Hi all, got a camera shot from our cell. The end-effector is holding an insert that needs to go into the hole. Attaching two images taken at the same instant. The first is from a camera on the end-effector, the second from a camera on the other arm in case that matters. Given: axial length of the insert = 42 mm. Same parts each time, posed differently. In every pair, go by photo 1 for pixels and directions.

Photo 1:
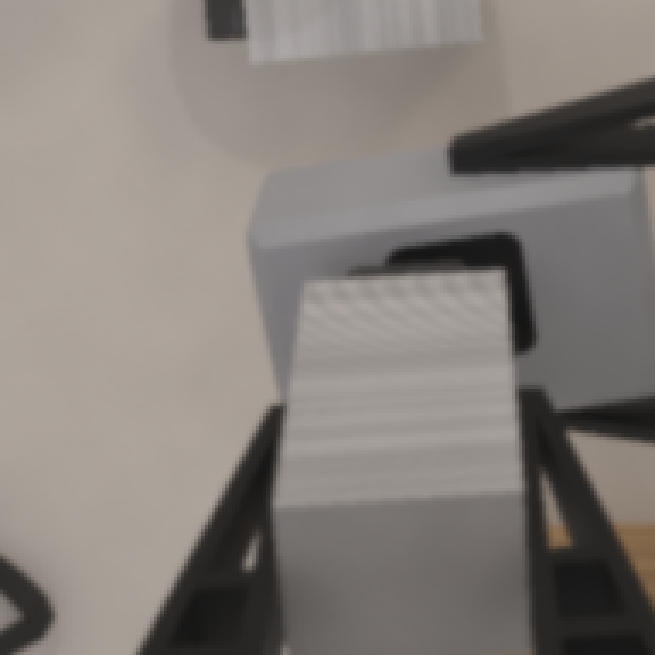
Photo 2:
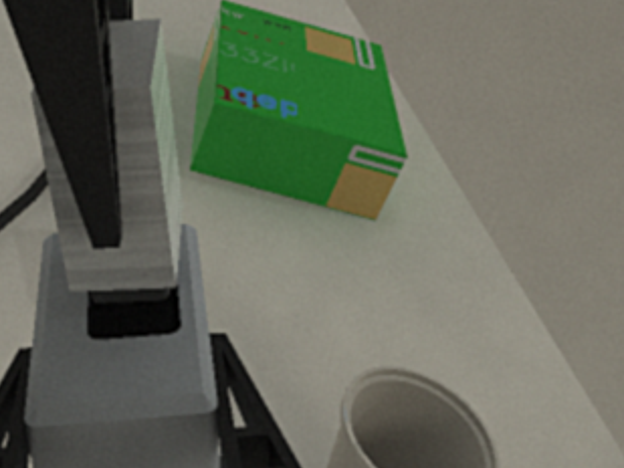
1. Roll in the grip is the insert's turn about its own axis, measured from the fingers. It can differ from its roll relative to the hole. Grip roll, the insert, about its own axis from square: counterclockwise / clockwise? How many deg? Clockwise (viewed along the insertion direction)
0°
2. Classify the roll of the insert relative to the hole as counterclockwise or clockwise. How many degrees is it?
clockwise, 6°
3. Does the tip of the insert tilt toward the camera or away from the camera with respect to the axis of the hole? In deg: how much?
toward, 3°
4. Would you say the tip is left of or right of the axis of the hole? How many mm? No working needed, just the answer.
left, 5.5 mm
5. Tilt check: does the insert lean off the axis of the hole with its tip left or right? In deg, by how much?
left, 2°

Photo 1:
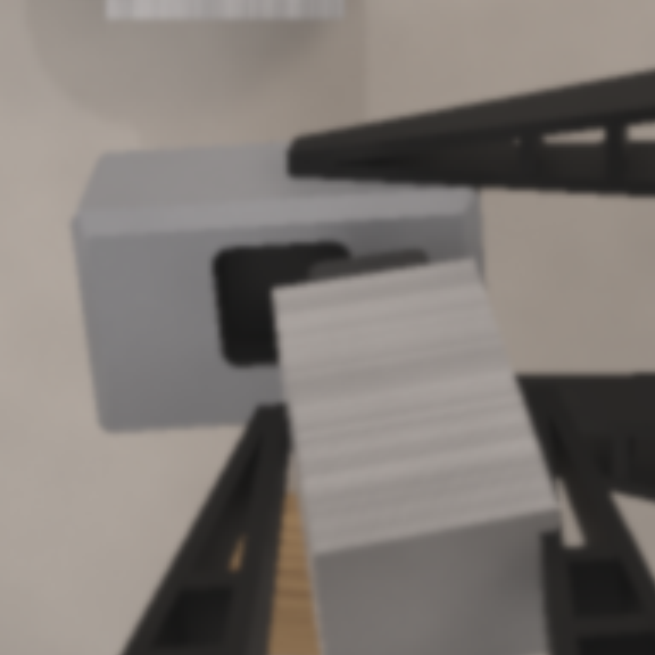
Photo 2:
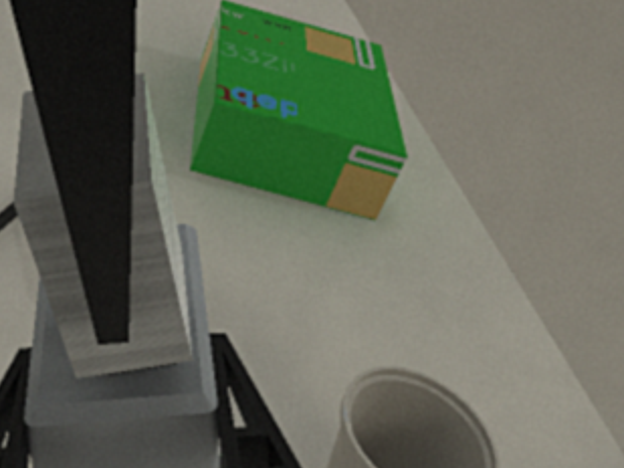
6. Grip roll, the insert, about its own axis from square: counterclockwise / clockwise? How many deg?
clockwise, 1°
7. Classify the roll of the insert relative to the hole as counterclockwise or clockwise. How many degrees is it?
0°
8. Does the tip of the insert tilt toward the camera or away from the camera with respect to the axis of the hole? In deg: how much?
toward, 5°
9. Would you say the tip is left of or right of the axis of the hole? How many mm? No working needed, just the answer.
right, 8.8 mm
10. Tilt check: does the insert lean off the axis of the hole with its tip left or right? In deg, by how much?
left, 11°
